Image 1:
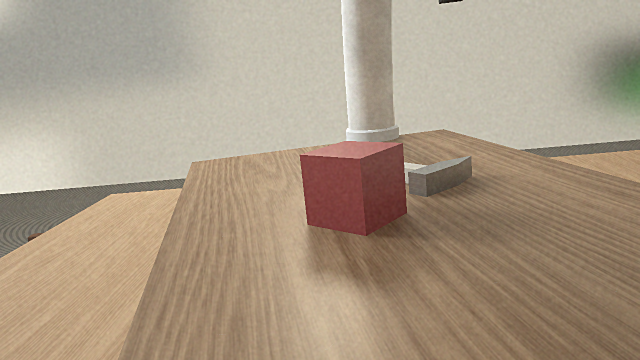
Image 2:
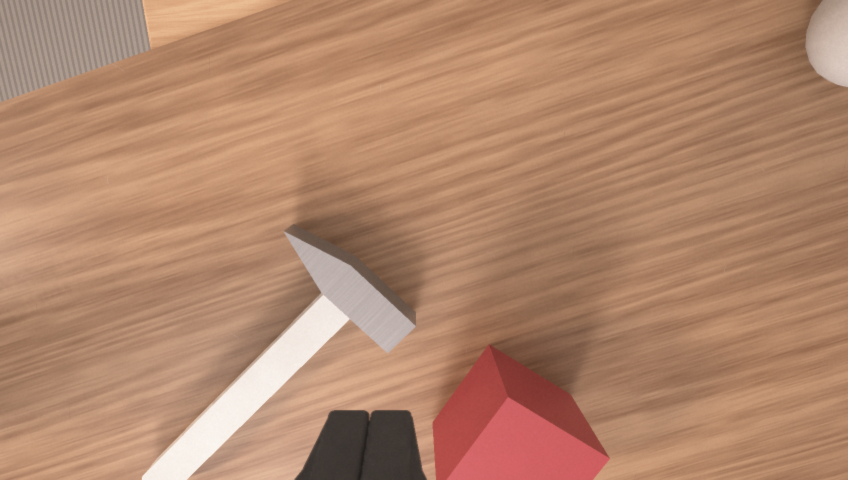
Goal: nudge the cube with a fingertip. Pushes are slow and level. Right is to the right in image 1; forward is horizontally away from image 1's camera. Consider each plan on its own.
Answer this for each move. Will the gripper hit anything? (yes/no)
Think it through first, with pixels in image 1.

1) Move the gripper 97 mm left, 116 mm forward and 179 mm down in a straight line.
Path of the gripper's tip: (451, 1) to (351, 176)
Height above the table: 177 mm to -2 mm
After 211 mm, a finger hits the hammer at (356, 161).
Answer: yes

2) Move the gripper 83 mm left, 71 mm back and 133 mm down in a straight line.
Path of the gripper's tip: (451, 1) to (379, 173)
Height above the table: 177 mm to 44 mm
After 148 mm, a finger hits the cube at (378, 146).
Answer: yes
